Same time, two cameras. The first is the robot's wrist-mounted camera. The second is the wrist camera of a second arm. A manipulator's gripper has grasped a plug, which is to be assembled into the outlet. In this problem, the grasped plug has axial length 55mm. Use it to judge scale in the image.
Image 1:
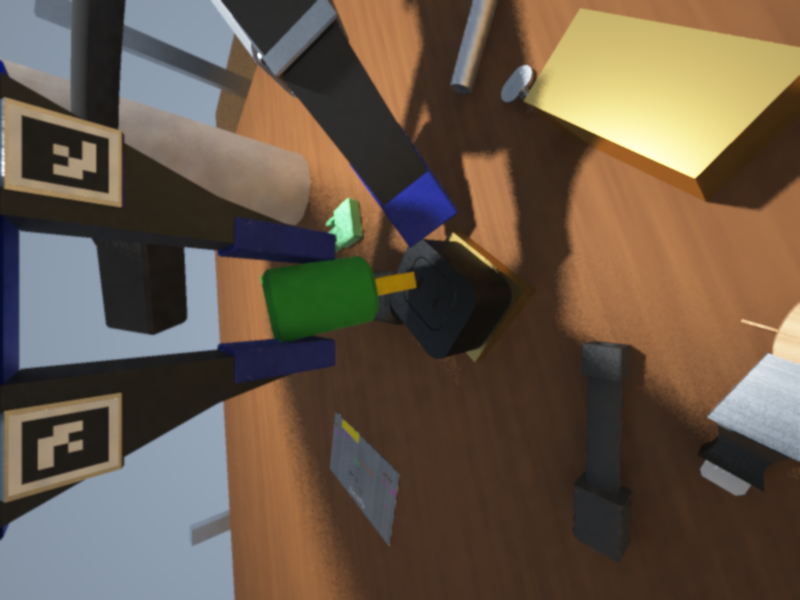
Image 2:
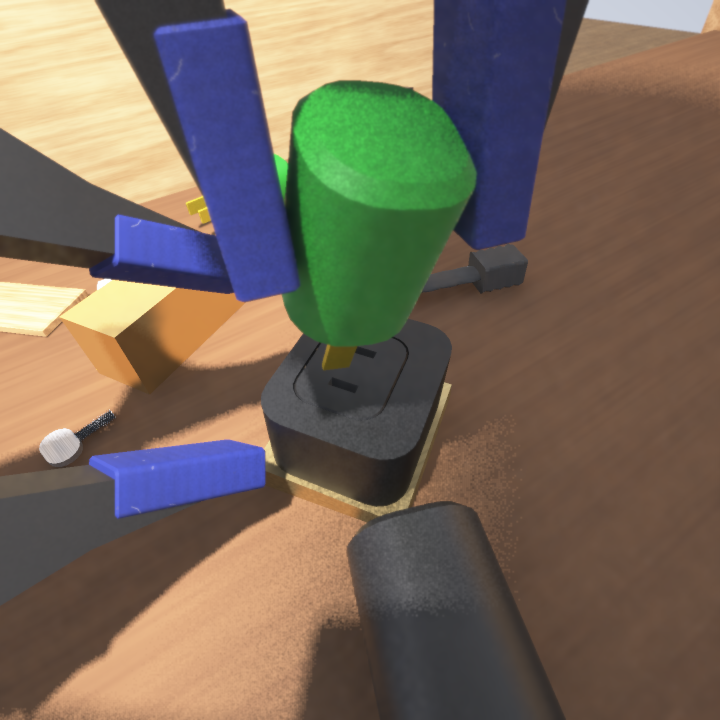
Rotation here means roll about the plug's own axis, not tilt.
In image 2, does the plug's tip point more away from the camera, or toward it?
Away
